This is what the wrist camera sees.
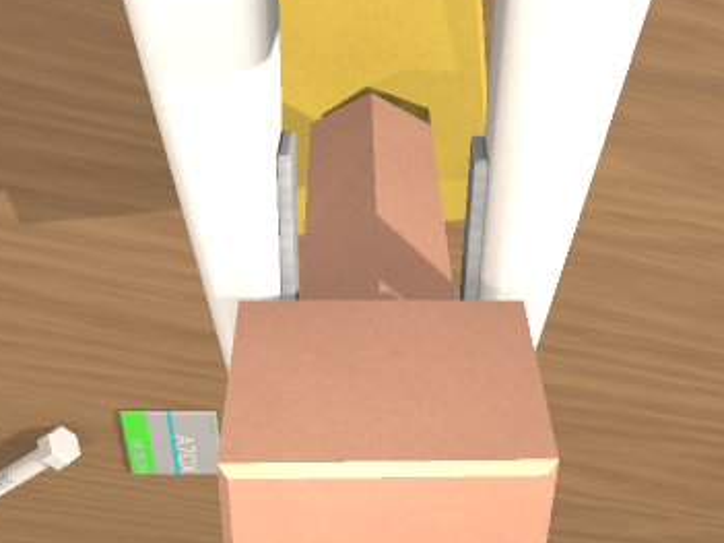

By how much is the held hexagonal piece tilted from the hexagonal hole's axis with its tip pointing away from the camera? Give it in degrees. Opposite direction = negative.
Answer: 7

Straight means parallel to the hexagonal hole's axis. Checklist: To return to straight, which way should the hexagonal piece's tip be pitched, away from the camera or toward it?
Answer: The tip should be pitched 7° toward the camera.

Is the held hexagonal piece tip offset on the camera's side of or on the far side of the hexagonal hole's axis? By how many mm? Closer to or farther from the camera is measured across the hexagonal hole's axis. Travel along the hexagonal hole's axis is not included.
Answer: 5 mm to the camera's side

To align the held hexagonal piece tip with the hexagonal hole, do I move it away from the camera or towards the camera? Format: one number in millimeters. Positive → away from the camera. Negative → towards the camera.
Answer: 5

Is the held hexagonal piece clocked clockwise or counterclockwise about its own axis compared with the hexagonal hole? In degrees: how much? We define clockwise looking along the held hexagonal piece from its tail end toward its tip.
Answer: 8 degrees clockwise

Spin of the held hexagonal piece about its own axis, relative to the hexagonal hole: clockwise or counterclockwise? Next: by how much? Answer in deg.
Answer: 8 degrees clockwise

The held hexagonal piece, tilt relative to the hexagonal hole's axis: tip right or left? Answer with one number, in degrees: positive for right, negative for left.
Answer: -1

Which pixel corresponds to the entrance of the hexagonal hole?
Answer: [375, 141]

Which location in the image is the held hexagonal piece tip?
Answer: [370, 155]

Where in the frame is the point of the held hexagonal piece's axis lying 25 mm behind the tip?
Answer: [373, 239]

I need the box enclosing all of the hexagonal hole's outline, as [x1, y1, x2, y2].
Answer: [315, 88, 433, 190]

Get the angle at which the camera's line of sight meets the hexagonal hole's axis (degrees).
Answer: 35

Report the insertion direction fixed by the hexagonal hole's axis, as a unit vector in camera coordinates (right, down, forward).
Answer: [-0.04, -0.66, 0.75]

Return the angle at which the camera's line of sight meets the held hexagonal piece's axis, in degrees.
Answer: 29

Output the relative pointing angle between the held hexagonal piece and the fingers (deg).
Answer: 90

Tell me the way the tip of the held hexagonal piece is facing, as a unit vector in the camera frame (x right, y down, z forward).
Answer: [-0.06, -0.56, 0.82]

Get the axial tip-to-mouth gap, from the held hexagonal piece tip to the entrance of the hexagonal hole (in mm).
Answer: 10

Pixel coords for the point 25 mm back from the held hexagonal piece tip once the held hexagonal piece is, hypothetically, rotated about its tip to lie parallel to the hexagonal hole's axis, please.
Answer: [370, 257]

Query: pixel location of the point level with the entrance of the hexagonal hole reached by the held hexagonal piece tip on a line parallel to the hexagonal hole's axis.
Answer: [370, 118]
